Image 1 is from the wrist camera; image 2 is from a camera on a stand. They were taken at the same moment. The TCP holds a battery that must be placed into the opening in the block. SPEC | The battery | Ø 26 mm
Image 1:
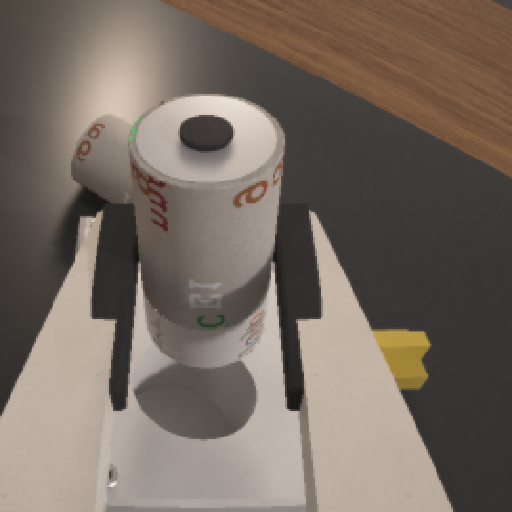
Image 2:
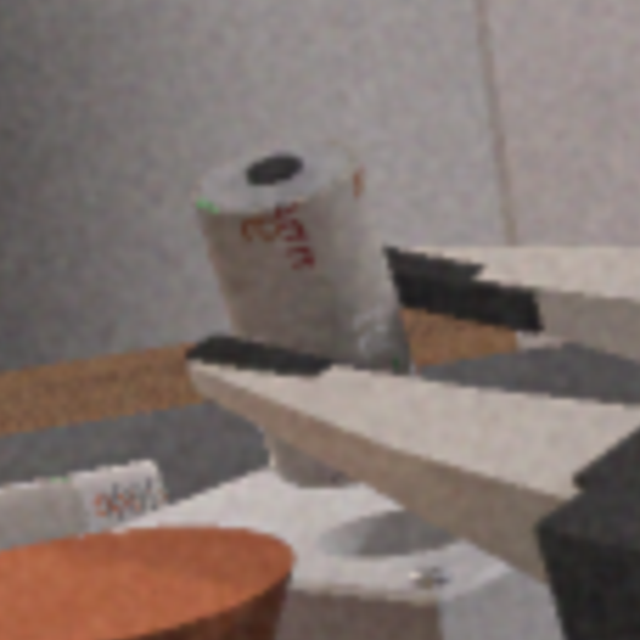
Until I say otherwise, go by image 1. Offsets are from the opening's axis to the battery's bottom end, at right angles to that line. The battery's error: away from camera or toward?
Away from the camera.

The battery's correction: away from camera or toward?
Toward the camera.

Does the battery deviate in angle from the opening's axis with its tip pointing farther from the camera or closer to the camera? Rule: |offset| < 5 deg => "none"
farther

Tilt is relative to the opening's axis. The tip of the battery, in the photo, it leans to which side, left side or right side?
right

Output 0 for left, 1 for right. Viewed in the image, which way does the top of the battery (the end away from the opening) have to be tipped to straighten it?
1

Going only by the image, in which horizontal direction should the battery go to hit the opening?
Rightward

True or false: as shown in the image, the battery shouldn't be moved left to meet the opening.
True
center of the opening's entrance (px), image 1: (195, 385)
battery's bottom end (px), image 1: (206, 318)
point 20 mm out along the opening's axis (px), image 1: (217, 328)
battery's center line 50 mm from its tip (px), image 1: (206, 135)
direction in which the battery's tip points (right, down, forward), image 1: [0.00, 0.75, 0.66]
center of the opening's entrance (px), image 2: (403, 531)
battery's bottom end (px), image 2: (353, 450)
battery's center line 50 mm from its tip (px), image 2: (274, 173)
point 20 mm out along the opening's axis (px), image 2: (386, 413)
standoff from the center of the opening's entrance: 13 mm
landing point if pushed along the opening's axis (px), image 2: (365, 527)
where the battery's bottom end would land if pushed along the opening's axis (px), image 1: (193, 355)

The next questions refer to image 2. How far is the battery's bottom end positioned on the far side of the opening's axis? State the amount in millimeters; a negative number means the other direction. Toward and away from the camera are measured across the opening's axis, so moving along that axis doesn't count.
6

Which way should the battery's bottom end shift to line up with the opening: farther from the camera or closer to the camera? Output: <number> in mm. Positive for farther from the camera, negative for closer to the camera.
-6
